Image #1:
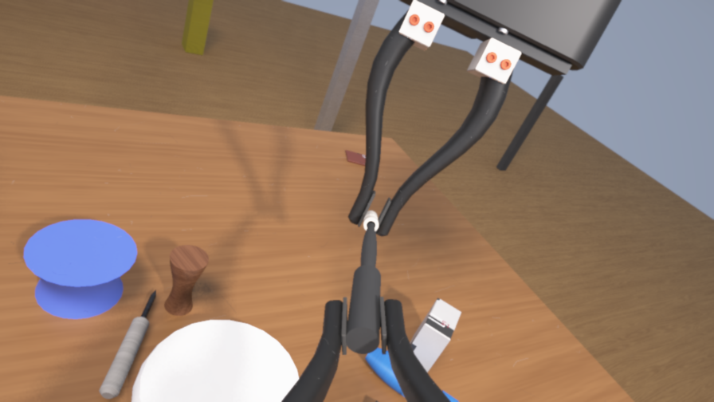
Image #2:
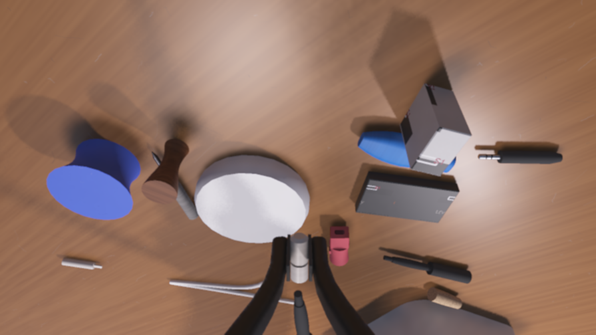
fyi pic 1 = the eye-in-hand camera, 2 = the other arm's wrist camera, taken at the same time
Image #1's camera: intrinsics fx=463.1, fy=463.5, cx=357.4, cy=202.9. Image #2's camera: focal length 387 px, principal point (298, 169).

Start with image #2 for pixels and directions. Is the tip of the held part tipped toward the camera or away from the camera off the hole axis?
toward
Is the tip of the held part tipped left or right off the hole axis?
left
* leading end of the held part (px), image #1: (371, 226)
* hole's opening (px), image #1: (371, 225)
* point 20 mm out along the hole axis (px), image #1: (371, 233)
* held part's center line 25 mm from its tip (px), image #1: (369, 250)
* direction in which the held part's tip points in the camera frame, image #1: [0.06, -0.43, 0.90]
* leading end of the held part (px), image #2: (297, 293)
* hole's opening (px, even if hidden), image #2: (299, 277)
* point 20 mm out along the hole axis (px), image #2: (299, 309)
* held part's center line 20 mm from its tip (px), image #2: (300, 315)
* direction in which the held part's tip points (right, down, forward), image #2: [-0.08, -0.77, -0.63]
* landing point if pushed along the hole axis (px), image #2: (297, 279)
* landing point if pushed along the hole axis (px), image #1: (370, 222)
